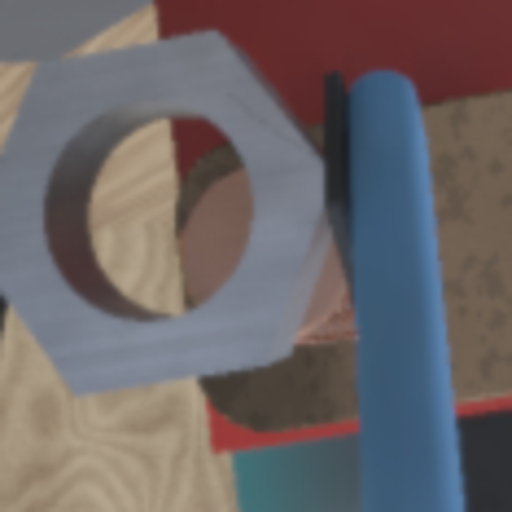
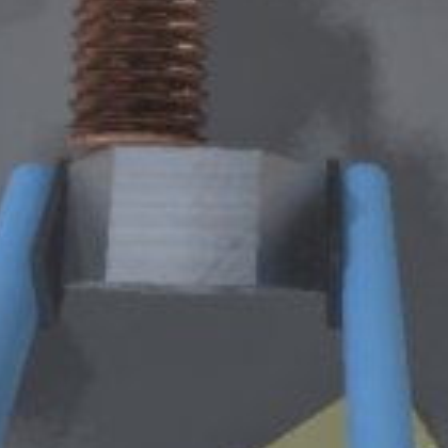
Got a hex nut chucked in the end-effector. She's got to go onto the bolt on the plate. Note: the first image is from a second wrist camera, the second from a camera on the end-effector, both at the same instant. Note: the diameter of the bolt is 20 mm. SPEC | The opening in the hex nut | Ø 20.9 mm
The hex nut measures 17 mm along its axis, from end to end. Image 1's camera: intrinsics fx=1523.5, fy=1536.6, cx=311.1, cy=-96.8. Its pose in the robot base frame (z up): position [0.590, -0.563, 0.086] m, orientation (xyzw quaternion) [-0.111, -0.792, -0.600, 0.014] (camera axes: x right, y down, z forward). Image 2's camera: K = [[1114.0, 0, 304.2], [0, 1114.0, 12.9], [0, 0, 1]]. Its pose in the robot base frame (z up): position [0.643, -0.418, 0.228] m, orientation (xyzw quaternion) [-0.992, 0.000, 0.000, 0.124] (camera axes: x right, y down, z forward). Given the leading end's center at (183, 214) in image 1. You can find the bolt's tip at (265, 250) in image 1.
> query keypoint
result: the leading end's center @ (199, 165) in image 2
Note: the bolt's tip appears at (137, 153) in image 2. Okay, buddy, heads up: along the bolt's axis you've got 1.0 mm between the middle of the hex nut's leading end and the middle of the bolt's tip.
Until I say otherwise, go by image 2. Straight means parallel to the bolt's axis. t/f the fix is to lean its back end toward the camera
false
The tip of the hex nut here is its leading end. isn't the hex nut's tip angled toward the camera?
no
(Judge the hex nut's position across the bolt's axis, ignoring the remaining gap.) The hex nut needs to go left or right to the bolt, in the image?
Left
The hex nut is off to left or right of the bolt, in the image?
Right
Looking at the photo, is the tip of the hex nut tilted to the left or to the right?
To the right.
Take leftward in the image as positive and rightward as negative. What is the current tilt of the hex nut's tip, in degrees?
-2°
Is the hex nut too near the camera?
No
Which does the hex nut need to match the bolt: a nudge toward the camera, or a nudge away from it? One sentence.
It needs a nudge toward the camera.
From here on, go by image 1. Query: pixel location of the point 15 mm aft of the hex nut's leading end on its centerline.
(152, 210)
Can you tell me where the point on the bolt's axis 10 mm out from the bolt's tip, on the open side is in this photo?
(246, 246)
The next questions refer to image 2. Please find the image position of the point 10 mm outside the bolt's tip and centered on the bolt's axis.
(134, 227)
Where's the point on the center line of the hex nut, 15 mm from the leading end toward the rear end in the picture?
(193, 274)
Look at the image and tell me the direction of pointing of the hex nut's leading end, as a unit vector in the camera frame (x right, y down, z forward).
[0.03, -0.96, 0.28]
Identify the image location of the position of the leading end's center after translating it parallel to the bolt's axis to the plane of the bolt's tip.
(199, 158)
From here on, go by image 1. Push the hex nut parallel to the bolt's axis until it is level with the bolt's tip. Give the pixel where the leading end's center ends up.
(186, 215)
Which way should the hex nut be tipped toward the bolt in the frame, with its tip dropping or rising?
dropping
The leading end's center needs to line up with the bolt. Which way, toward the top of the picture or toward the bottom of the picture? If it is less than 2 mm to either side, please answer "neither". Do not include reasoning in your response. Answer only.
down
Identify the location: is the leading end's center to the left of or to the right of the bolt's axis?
left
